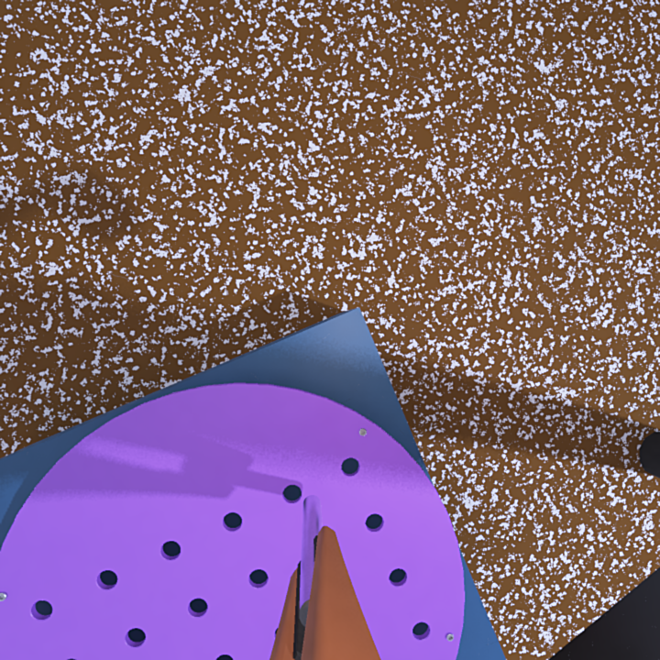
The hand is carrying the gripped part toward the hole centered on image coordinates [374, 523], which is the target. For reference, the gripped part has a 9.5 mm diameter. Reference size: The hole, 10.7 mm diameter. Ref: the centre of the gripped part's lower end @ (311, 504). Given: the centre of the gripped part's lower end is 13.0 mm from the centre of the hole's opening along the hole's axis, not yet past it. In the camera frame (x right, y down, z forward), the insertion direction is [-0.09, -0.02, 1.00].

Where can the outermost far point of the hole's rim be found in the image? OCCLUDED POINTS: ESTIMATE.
(376, 531)

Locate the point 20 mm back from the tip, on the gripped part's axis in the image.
(312, 525)

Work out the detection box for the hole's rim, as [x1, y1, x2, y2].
[365, 514, 383, 532]

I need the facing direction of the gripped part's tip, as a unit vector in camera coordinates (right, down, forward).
[-0.07, 0.04, 1.00]

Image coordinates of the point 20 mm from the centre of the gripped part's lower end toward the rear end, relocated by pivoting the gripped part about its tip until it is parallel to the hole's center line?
(313, 528)

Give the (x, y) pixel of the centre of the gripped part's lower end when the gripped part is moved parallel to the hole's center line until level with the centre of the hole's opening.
(311, 491)

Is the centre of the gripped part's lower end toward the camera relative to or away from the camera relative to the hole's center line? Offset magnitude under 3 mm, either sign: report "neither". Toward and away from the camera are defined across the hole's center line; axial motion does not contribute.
Toward

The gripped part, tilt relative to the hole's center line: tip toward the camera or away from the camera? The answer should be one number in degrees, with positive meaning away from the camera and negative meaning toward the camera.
+4

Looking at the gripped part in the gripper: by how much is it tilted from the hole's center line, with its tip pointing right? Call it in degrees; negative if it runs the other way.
0
